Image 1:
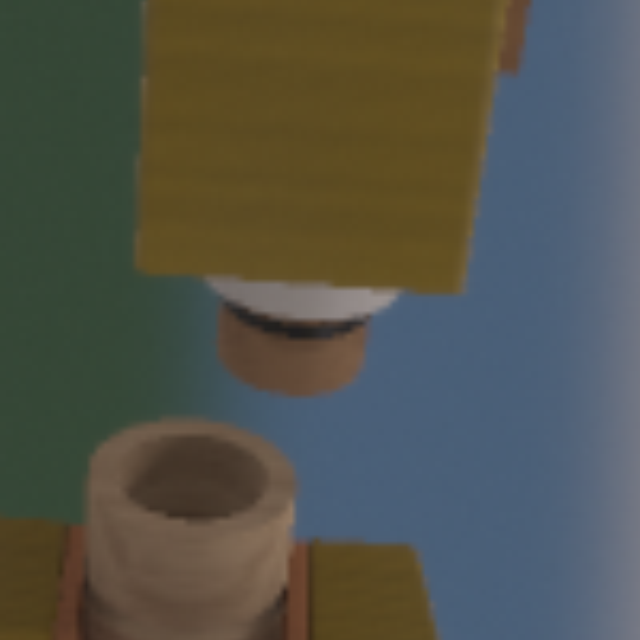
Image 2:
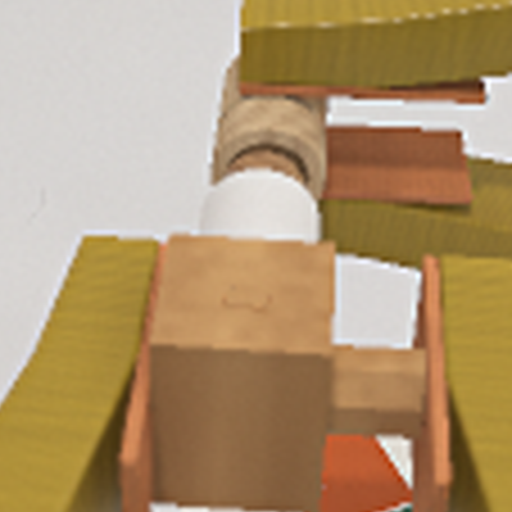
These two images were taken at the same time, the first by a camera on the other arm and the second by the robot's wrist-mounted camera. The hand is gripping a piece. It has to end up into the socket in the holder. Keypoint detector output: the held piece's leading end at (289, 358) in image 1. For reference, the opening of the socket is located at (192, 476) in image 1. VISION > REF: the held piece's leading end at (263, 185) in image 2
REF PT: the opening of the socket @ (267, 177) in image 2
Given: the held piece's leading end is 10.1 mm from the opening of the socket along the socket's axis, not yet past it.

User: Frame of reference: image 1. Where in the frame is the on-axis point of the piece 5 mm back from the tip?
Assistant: (296, 294)
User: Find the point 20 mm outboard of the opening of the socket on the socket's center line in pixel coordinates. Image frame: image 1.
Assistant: (209, 223)
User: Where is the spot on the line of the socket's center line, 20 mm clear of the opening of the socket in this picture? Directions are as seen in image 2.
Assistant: (258, 275)
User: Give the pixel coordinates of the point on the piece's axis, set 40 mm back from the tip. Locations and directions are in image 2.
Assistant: (240, 412)
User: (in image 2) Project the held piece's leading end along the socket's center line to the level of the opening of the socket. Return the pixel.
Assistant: (267, 139)
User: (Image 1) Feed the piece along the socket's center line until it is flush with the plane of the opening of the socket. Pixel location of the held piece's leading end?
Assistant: (277, 480)
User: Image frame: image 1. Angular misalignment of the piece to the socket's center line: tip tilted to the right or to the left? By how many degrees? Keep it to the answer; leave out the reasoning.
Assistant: left, 1°
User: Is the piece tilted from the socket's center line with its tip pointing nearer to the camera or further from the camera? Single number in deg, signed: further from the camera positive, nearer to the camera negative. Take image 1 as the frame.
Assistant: 0
